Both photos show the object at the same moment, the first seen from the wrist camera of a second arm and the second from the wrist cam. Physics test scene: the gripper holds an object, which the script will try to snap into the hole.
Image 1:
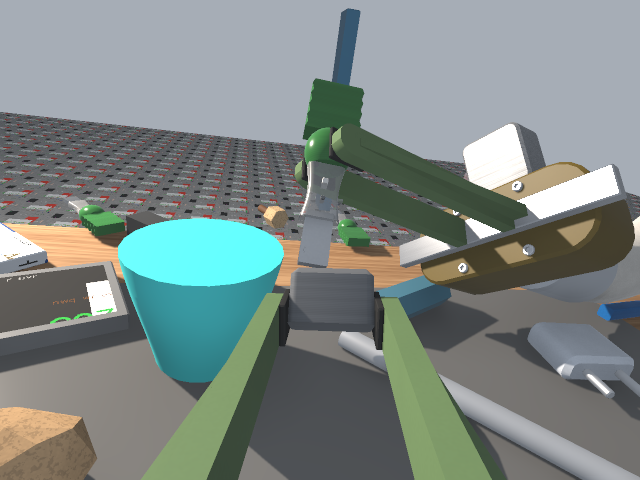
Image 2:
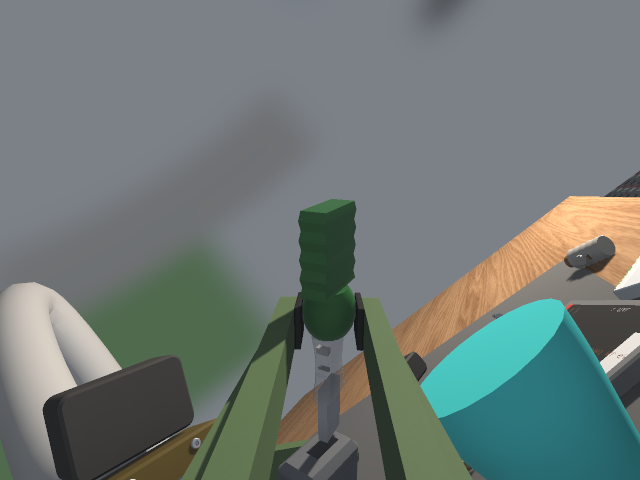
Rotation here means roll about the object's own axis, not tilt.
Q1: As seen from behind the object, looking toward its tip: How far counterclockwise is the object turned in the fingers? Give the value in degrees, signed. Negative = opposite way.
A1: -26
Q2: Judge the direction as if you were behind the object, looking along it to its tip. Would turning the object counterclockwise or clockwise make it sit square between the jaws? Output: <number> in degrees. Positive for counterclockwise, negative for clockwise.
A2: 26
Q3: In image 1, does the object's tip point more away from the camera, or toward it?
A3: Toward
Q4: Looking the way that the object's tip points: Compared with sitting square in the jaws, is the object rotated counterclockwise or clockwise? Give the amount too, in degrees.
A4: Clockwise, 26 deg
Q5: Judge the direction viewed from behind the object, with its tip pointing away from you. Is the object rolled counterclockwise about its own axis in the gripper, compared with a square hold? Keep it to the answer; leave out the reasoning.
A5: No
